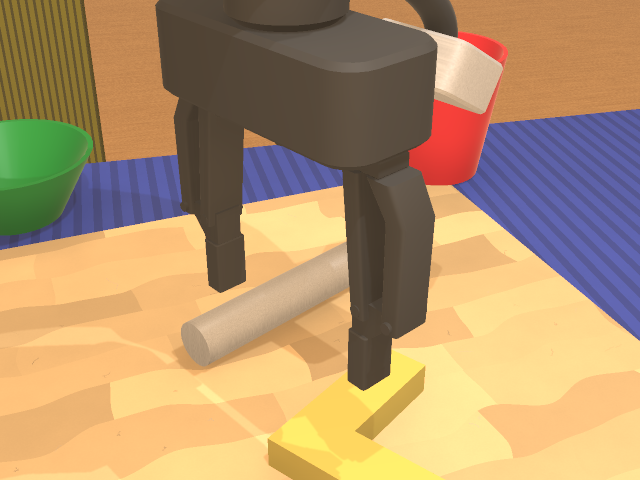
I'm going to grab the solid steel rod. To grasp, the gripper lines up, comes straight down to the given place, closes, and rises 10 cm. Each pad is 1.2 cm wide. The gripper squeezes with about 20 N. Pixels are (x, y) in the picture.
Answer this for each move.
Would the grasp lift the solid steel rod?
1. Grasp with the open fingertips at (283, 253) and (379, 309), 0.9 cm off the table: Yes
